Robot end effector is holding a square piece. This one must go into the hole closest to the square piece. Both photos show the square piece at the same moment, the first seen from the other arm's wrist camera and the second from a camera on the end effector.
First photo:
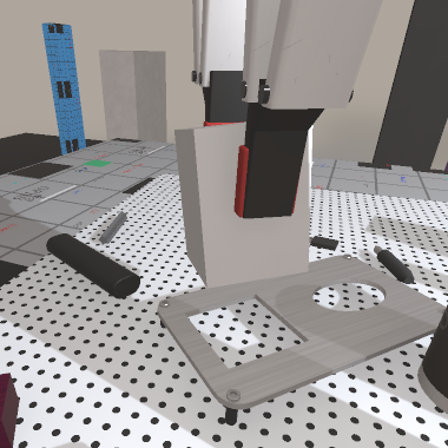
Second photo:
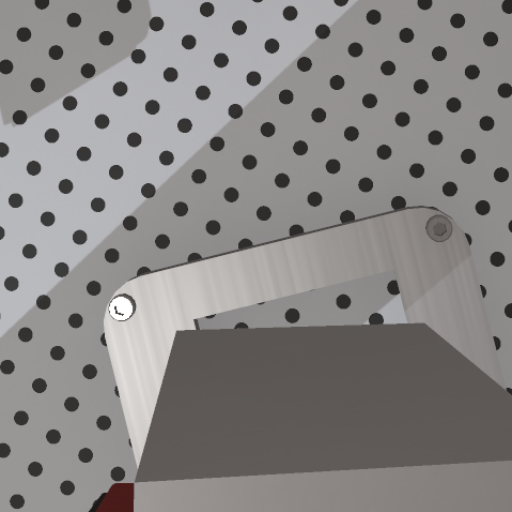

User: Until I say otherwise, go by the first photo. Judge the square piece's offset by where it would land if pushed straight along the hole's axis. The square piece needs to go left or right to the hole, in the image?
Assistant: Right

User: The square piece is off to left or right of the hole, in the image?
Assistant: Left

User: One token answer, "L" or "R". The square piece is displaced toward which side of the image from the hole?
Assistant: L

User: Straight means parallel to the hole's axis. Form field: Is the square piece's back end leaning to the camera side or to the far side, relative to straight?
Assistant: The back end leans 7° to the far side.

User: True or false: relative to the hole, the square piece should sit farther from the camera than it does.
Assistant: True

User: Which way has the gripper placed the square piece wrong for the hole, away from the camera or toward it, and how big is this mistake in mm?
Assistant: Toward the camera, 3 mm.

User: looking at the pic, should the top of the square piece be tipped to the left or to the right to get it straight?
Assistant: right

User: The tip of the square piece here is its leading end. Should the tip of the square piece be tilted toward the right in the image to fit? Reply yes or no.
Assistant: no

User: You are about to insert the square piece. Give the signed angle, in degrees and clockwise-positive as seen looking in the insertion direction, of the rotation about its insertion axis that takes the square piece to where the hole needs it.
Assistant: -15°

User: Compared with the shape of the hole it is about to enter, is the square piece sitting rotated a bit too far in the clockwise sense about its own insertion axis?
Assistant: Yes

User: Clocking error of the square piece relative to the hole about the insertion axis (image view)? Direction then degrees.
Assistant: CW 15 deg
